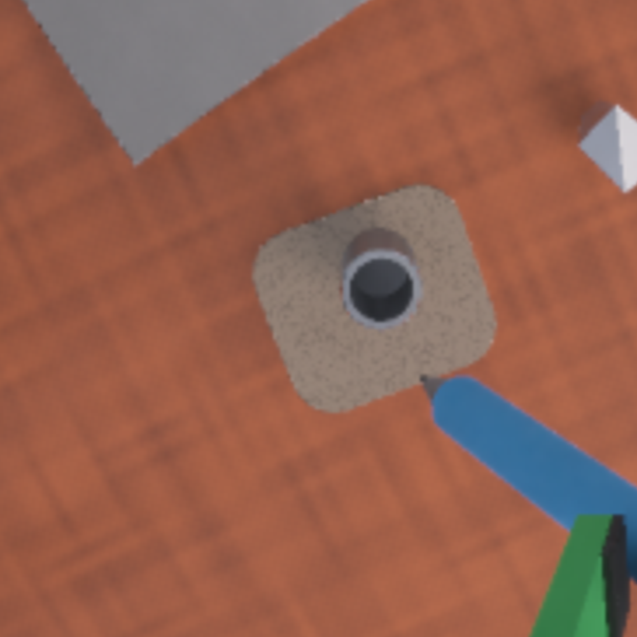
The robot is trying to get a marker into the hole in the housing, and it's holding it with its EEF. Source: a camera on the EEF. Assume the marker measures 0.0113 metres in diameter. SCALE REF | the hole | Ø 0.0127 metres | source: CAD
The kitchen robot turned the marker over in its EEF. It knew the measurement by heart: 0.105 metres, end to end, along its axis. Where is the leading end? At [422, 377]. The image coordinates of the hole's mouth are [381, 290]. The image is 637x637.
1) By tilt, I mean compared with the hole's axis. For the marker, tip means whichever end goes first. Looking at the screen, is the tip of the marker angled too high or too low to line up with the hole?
Too high
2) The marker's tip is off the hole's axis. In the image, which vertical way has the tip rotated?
Up
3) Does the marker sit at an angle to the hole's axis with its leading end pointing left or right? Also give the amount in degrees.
Left, 18 degrees
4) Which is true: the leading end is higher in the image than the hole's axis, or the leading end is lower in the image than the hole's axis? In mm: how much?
Lower, 17 mm
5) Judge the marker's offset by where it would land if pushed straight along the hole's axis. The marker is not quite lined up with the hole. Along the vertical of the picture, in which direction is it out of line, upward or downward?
Downward
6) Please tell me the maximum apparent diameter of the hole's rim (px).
64 px
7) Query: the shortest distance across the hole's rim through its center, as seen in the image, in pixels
63 px
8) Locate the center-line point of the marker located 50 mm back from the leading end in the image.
[532, 458]
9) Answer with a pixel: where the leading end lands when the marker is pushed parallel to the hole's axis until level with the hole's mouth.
[420, 369]
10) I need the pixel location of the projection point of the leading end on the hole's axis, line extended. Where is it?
[382, 296]
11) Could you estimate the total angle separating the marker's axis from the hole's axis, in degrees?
18 degrees
